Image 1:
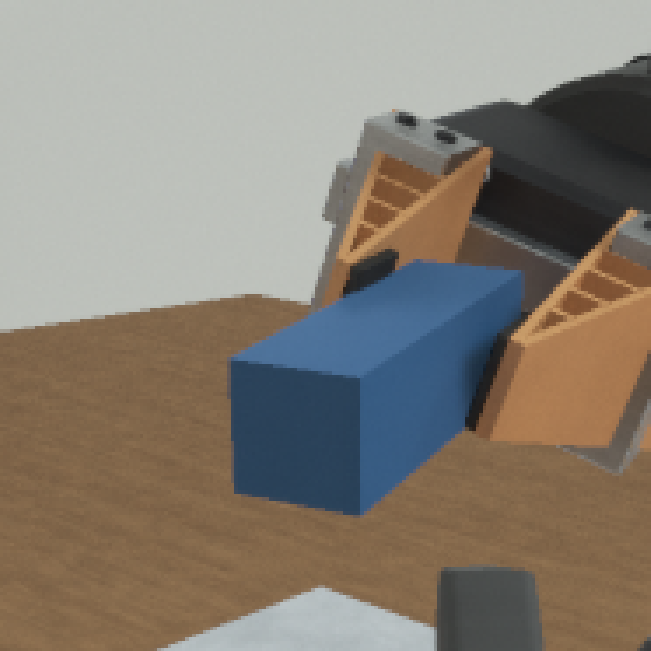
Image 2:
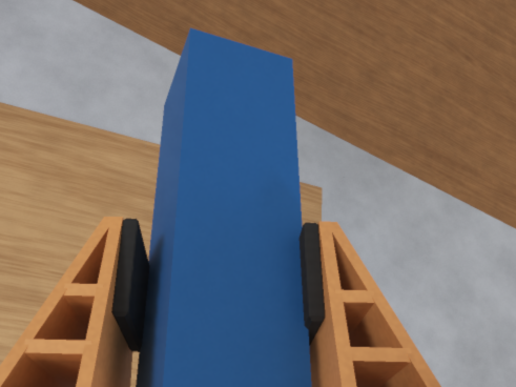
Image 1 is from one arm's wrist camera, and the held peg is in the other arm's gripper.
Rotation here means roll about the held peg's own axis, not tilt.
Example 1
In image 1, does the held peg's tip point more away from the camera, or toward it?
Toward
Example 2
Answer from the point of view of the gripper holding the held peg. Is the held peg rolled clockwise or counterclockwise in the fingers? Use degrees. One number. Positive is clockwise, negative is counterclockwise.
18.2
